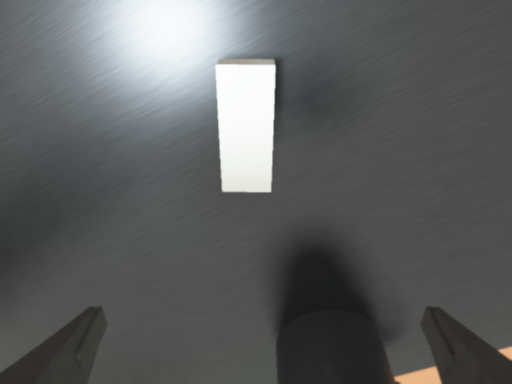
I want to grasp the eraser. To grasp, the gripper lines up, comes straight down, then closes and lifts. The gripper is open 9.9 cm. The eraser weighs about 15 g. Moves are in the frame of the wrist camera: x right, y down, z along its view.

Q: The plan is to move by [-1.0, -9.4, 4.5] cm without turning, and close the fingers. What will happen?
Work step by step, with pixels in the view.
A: Open fingertips: [126, 66] and [352, 63]
Their height above the table: 0.2 cm
Way in: clear.
The fingers overlap it by 1.1 cm from their tips.
Width at the pads: 2.3 cm
Once gripped, the pads press on it head-on.
Weight: about 15 g
Center of mass: [246, 129], 2.9 cm horizontally from the middle of where it's gripped
The pads can hold that.
Answer: It's held firmly, and lifts cleanly.

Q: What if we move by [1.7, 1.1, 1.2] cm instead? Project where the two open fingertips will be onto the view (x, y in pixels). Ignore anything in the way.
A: [168, 333] and [456, 334]

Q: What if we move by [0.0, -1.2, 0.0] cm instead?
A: [105, 276] and [422, 275]
